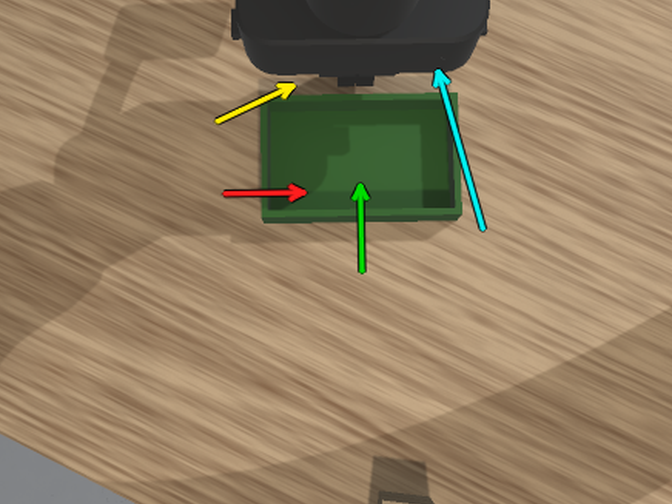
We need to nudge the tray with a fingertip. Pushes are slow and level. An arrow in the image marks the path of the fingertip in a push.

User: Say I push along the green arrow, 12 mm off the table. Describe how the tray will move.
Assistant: It slides along with almost no turn.
